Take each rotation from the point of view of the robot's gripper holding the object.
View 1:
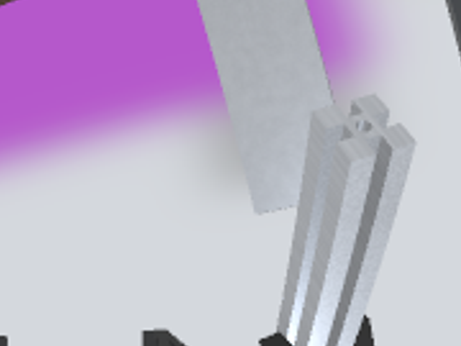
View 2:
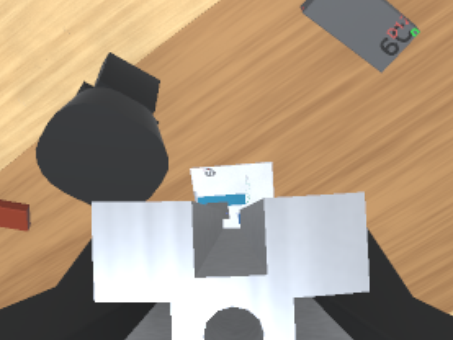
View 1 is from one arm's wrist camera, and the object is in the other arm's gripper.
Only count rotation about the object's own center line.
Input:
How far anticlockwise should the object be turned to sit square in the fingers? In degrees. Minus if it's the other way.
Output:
-4
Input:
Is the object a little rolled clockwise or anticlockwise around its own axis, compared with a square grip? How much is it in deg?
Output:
Anticlockwise, 4°
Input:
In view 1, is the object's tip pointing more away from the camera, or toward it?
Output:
Toward
